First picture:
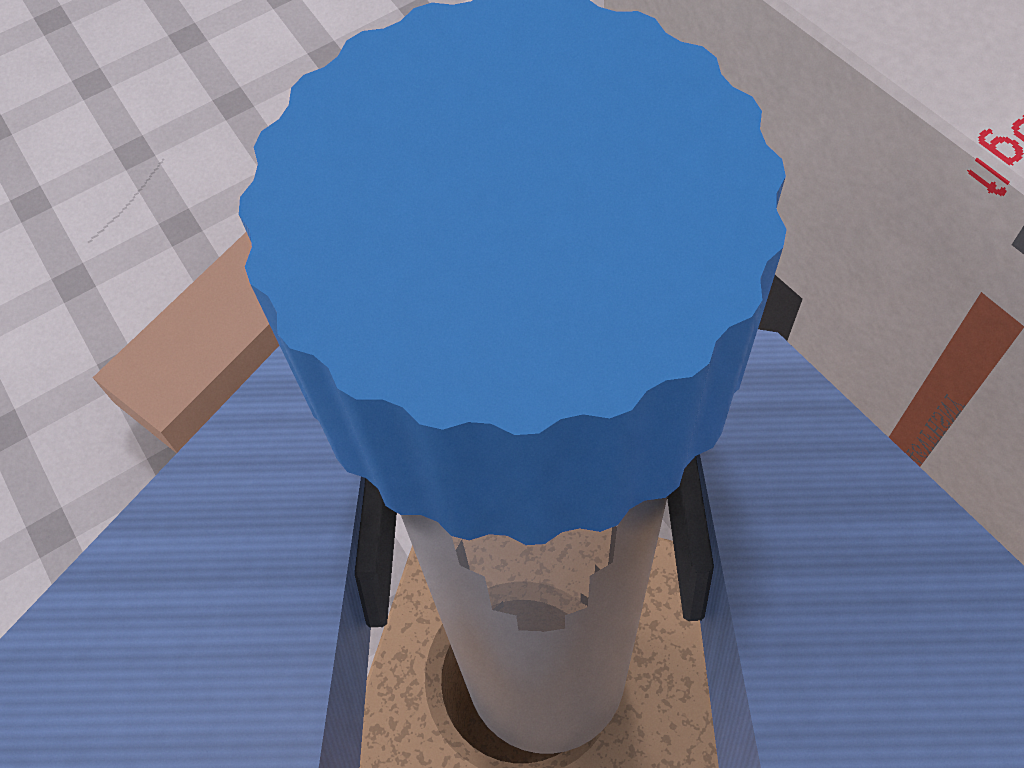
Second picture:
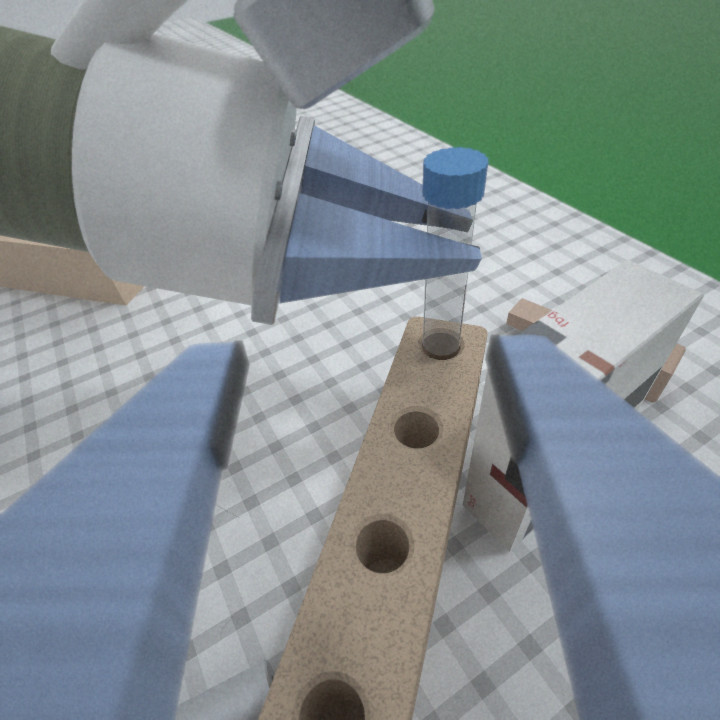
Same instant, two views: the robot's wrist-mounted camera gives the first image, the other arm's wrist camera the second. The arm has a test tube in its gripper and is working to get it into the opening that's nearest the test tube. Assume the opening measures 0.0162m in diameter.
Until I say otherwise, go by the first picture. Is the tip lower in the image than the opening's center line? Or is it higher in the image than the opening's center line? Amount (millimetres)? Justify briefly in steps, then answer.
Tip at (546, 673), opening at (521, 675)
Gap along the axis ≈ 2.4 mm
Pushed straight in, it lands at (546, 678)
Its miss has a component of 3.4 px toward the bottom of the picture
Scale that way ≈ 10.23 px/mm
Offset = 3.4 / 10.23 = 0.3 mm
Final answer: Lower, 0.3 mm

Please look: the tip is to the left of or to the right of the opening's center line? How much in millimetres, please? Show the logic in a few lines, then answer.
Tip at (546, 673), opening at (521, 675)
Gap along the axis ≈ 2.4 mm
Pushed straight in, it lands at (546, 678)
Its miss has a component of 25.7 px to the right
Scale that way ≈ 10.08 px/mm
Offset = 25.7 / 10.08 = 2.5 mm
Final answer: Right, 2.5 mm

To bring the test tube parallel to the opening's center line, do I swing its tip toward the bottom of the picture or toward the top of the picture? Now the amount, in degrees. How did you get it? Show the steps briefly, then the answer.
Tip at (546, 673)
50 mm back along its center line: (531, 475)
If it were straight, that would be at (530, 478)
The difference has a component of 3.2 px toward the top of the picture
At about 16.59 px/mm, that's 3.2 / 16.59 = 0.2 mm
Its upper end leans asin(0.2 / 50) = 0° that way
Final answer: 0°
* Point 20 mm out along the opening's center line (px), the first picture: (511, 623)
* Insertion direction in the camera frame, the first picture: [0.04, 0.46, 0.89]
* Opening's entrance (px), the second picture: (441, 343)
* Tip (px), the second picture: (441, 343)
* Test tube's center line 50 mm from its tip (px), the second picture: (449, 237)
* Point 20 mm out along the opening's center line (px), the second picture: (443, 306)
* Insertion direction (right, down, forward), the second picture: [0.07, 0.69, 0.72]
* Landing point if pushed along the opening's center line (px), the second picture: (440, 347)

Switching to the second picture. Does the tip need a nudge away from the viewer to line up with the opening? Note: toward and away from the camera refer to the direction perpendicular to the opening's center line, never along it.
Yes
